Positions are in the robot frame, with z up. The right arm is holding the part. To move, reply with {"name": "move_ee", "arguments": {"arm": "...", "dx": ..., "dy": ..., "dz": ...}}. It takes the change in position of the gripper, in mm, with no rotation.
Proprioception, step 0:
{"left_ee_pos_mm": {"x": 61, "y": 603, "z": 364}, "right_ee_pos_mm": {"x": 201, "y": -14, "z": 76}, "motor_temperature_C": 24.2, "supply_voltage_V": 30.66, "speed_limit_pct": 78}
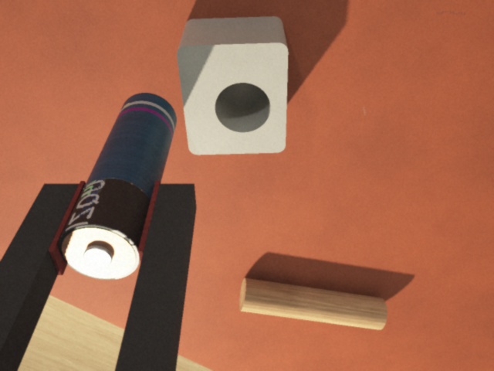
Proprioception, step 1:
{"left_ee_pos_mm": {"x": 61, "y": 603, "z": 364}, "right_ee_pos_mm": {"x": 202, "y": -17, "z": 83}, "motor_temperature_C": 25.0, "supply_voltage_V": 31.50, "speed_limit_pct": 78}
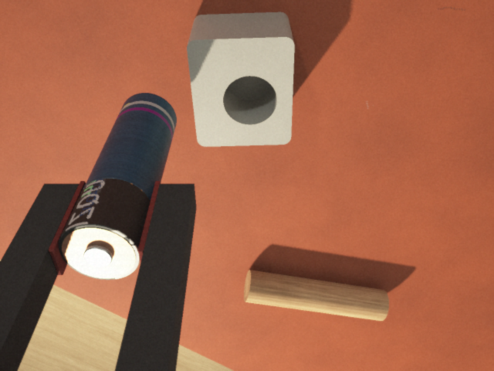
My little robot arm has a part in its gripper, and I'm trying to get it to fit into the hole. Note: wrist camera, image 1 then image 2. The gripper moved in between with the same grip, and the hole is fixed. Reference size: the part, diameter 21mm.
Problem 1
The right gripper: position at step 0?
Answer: {"x": 201, "y": -14, "z": 76}
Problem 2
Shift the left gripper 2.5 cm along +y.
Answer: {"name": "move_ee", "arguments": {"arm": "left", "dx": 0, "dy": 25, "dz": 0}}
